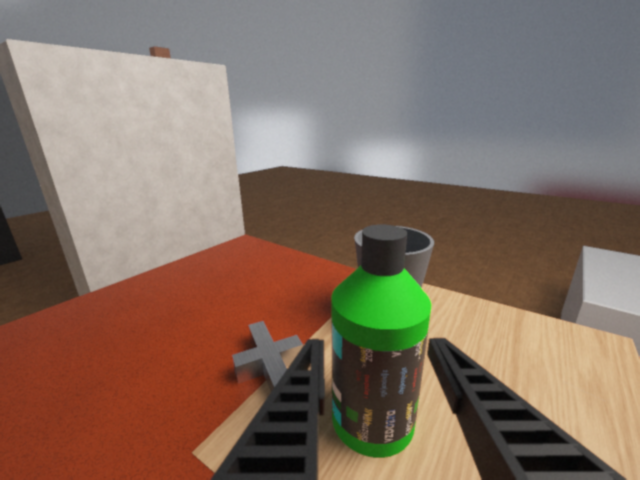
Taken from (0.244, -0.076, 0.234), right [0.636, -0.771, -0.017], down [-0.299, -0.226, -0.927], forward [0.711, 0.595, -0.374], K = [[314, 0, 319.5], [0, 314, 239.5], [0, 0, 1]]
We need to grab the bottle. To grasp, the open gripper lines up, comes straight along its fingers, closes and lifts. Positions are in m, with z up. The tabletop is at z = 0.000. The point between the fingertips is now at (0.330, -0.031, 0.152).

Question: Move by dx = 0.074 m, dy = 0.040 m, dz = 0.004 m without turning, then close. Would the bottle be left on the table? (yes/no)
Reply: yes

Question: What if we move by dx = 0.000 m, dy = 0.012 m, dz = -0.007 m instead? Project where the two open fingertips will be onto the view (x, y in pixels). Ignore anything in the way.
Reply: (302, 348) and (397, 347)

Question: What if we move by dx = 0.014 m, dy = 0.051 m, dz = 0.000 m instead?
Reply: (263, 288) and (339, 287)

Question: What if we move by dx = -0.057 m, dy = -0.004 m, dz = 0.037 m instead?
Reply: (160, 360) and (357, 358)

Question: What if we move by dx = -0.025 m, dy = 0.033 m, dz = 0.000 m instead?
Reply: (215, 345) and (316, 344)
